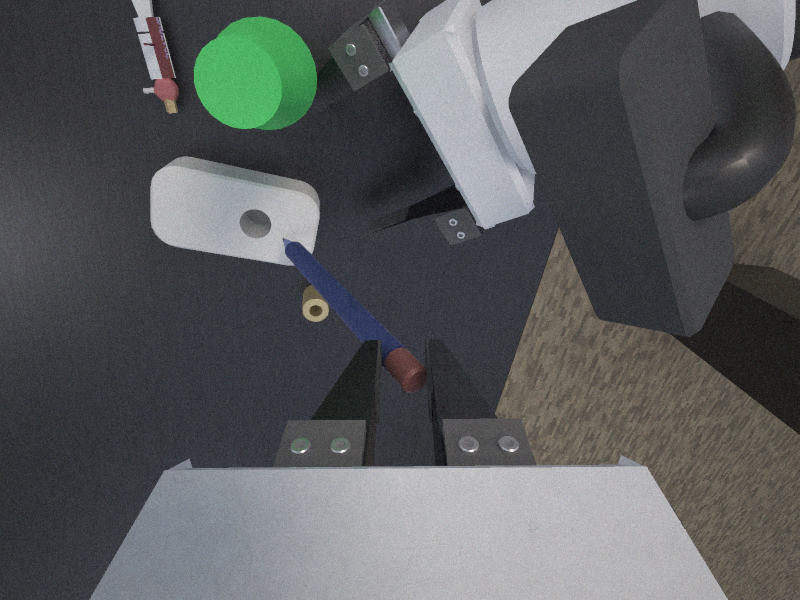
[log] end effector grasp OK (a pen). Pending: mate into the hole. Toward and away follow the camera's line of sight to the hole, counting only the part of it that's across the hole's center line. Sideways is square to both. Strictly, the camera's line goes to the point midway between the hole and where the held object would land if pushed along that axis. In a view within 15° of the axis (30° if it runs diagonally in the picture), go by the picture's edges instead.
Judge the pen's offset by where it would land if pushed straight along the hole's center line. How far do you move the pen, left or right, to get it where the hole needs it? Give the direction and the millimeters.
15 mm left
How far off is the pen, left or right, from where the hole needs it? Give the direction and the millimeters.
15 mm right
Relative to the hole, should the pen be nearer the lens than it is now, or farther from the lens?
Nearer
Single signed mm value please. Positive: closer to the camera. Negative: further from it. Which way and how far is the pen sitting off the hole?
-3
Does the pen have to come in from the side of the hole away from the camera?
Yes
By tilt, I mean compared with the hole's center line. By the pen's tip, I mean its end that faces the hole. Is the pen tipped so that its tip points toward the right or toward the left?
Its tip points toward the left.
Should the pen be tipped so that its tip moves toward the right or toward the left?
Its tip should move toward the right.
